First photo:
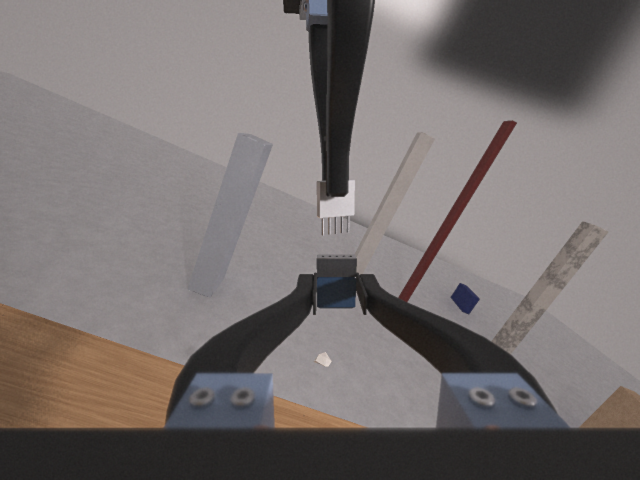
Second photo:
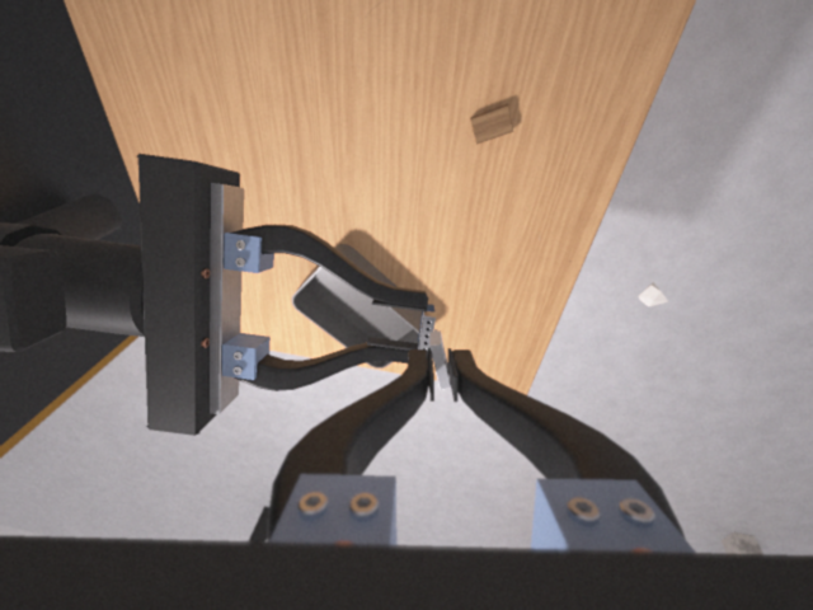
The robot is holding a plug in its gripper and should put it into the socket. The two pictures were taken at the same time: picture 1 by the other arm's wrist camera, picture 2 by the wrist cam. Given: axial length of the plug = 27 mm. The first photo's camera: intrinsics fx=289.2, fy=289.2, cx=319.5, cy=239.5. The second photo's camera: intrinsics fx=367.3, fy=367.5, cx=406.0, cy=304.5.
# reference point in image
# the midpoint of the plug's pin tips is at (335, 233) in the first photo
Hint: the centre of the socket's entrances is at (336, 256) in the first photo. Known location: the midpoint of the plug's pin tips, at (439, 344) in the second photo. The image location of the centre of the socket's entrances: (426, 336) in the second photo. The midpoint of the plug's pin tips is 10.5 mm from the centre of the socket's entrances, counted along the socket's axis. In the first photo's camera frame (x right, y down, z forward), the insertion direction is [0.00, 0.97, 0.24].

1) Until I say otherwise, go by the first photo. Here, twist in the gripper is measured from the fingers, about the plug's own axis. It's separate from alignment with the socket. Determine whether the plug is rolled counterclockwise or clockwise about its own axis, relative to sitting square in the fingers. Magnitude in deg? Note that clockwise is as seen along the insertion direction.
Counterclockwise, 13 degrees
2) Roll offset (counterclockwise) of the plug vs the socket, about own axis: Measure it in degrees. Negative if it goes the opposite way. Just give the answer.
+21
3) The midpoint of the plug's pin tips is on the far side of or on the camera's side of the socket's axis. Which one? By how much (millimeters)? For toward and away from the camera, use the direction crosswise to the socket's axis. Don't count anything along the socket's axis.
Far side, 6 mm
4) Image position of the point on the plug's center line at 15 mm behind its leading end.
(335, 204)
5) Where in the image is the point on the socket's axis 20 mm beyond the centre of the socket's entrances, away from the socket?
(337, 217)
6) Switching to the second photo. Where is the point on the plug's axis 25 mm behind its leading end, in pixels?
(440, 365)
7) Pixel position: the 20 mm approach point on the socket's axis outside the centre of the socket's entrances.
(427, 351)
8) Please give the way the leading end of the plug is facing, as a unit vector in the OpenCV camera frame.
[0.07, -0.21, 0.97]
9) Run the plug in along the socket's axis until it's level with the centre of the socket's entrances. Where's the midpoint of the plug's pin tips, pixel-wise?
(438, 337)
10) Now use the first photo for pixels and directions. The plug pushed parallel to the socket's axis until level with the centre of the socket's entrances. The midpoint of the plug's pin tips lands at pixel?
(335, 253)
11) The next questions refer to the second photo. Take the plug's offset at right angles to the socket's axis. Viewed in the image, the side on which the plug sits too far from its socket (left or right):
Right
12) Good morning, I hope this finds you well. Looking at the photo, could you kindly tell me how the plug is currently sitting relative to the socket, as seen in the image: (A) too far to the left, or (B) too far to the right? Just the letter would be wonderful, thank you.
B
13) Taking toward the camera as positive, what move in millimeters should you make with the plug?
1 mm
